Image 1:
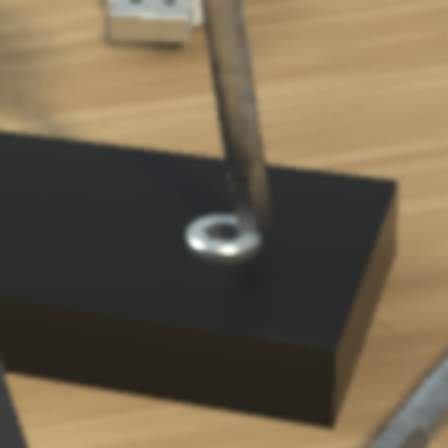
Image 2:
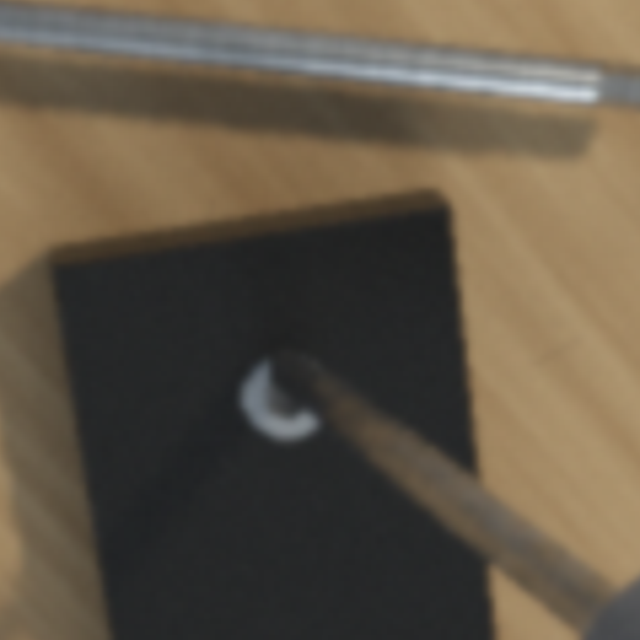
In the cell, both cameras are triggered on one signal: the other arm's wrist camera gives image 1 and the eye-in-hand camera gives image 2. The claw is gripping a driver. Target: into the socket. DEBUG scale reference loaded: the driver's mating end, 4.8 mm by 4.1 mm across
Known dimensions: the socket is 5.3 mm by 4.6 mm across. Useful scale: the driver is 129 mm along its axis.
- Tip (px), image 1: [254, 224]
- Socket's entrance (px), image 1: [223, 231]
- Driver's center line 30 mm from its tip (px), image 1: [225, 31]
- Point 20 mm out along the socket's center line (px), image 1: [224, 85]
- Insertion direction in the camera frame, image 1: [0.08, 0.92, 0.39]
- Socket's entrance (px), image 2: [287, 398]
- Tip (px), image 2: [285, 367]
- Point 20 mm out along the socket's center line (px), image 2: [306, 452]
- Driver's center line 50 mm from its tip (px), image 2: [491, 527]
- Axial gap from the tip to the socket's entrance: 1.7 mm
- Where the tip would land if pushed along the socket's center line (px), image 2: [284, 363]
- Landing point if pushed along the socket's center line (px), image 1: [254, 236]
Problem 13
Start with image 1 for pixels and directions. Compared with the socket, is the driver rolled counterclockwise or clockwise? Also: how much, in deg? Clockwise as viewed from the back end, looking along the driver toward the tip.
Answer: Unclear from this view: somewhere between 30° clockwise and 2° clockwise. A closer look or another angle would help.
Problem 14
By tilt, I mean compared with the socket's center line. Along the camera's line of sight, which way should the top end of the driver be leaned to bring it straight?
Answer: Away from the camera
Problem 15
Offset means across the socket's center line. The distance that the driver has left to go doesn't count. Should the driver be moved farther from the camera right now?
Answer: Yes
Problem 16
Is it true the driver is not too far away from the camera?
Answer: Yes
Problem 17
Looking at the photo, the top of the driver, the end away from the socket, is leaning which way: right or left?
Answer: left
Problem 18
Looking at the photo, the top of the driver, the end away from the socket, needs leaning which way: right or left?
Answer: right
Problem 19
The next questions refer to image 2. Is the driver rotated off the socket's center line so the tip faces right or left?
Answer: Left
